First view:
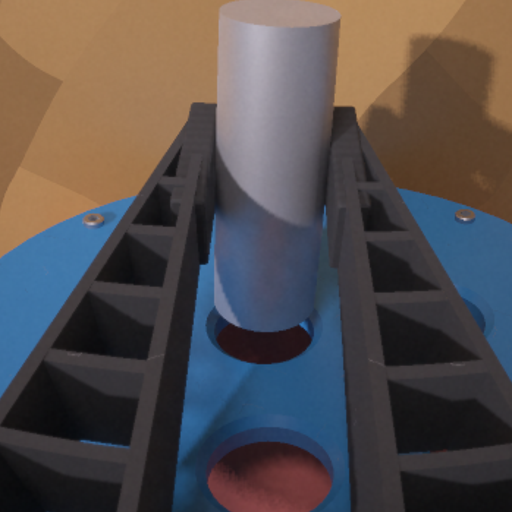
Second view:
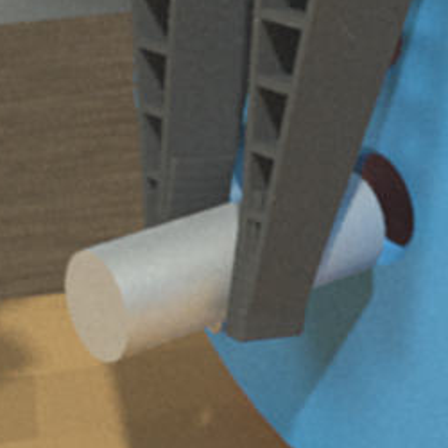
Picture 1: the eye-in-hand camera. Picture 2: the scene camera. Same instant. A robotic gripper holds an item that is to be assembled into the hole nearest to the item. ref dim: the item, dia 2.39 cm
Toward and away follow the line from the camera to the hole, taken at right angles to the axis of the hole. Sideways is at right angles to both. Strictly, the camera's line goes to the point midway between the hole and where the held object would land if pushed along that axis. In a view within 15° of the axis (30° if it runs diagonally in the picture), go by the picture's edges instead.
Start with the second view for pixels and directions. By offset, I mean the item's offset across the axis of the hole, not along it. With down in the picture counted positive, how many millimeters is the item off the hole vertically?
1.2 mm

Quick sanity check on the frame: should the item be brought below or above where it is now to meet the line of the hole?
Above

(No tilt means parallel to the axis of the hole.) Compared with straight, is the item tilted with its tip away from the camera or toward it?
It's tilted with its tip toward the camera.
